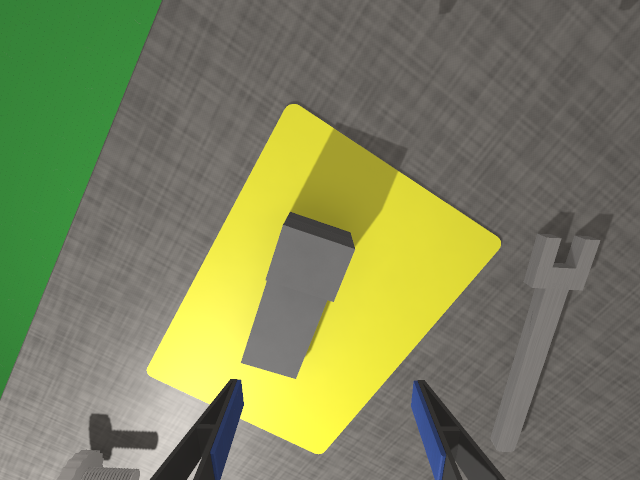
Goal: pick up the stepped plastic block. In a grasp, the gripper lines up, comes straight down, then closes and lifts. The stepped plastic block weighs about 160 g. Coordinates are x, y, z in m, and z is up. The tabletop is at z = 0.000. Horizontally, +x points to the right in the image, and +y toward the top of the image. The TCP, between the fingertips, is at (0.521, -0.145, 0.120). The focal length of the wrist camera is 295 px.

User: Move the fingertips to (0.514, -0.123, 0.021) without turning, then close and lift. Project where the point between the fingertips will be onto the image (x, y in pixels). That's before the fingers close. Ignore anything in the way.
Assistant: (317, 270)

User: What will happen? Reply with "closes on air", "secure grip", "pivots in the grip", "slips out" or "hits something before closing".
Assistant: secure grip
